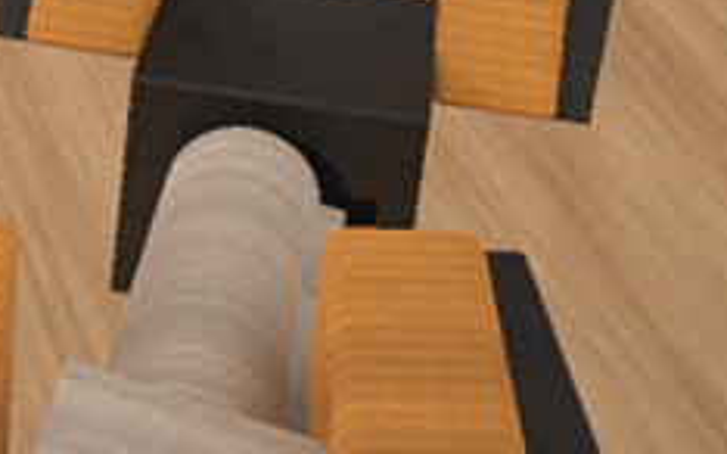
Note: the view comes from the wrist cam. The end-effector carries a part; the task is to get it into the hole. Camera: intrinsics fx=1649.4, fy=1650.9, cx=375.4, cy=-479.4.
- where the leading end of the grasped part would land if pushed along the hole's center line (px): (248, 171)
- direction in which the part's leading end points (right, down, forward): [0.07, -0.21, 0.97]
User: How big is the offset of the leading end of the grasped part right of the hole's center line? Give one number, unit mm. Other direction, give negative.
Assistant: -2
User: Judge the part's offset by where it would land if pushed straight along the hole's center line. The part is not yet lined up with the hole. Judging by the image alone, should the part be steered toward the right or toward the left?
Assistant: Toward the right
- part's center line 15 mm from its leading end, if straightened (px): (205, 352)
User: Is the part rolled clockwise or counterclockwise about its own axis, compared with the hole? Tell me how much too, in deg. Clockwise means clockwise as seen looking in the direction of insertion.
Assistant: 11 degrees clockwise
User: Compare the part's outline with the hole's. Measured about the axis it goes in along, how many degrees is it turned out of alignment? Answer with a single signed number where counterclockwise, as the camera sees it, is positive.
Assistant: -11 degrees
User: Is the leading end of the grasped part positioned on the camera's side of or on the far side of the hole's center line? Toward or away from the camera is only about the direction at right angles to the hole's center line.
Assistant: camera's side
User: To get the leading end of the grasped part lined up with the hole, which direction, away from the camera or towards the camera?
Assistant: away
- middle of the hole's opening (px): (266, 209)
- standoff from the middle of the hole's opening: 3 mm
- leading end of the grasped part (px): (242, 197)
